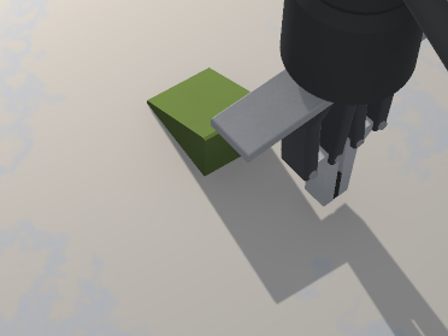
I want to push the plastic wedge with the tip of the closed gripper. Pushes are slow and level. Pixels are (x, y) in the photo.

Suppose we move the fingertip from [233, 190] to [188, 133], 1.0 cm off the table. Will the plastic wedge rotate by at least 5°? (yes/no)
yes
